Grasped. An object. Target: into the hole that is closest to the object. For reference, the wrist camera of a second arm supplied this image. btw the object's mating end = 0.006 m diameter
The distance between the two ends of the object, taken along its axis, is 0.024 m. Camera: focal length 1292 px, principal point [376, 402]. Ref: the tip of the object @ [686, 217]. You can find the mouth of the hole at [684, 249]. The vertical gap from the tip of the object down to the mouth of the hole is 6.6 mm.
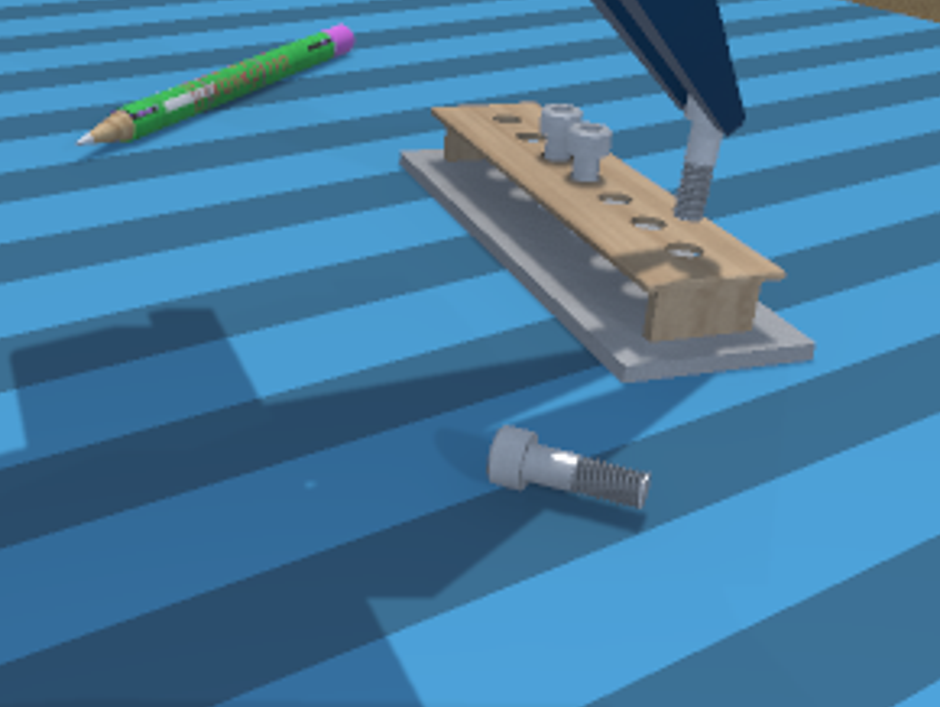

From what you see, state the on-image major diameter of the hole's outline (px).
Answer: 40
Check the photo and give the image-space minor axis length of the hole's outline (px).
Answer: 14
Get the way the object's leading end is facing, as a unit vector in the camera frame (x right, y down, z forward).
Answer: [-0.13, 0.90, 0.41]
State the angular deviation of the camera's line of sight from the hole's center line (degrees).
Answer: 69
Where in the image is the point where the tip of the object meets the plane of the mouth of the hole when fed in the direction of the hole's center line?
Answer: [681, 249]
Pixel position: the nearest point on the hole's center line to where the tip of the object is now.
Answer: [690, 217]
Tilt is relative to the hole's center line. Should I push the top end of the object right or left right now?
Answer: Left
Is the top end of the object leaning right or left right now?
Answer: Right
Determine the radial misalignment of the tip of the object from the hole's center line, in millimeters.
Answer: 0.7
